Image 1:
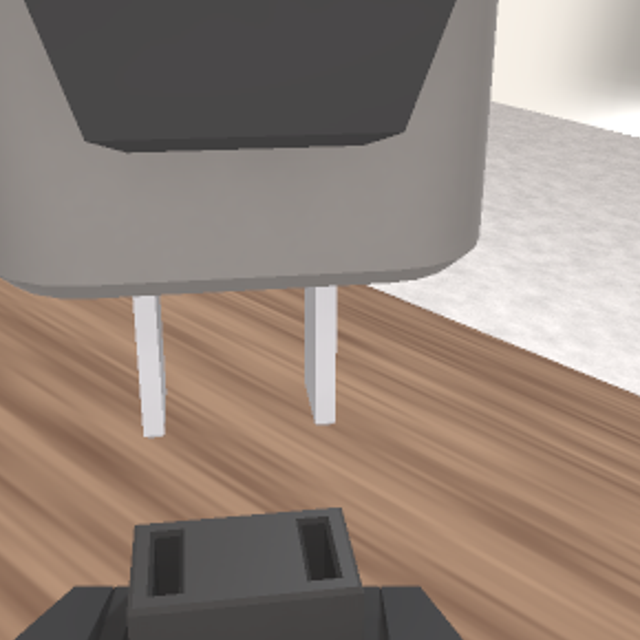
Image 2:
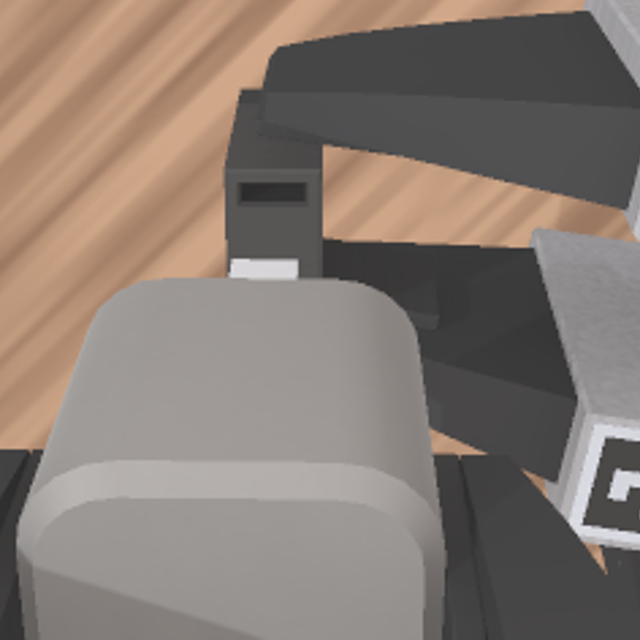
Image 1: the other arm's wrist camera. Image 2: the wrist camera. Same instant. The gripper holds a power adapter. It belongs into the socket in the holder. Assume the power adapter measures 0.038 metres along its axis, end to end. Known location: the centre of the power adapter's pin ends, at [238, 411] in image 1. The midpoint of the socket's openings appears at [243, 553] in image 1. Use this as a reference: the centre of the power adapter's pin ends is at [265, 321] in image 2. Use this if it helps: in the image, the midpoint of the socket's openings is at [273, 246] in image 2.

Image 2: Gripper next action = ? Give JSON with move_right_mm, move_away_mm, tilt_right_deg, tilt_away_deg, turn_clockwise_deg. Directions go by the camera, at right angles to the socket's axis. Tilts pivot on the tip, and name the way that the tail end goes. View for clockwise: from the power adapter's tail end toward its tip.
{"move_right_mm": 0.0, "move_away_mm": 0.0, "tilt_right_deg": 0, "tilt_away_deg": 0, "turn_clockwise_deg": 0}
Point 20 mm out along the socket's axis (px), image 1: [236, 340]
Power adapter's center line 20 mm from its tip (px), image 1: [230, 163]
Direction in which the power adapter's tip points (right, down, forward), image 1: [0.00, 0.93, 0.36]
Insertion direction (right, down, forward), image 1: [0.00, 0.93, 0.36]
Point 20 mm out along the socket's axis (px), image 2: [262, 361]
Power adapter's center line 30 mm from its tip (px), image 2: [241, 575]
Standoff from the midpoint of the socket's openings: 13.8 mm
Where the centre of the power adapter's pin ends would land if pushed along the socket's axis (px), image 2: [273, 246]
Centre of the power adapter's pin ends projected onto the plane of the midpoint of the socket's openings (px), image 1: [242, 553]
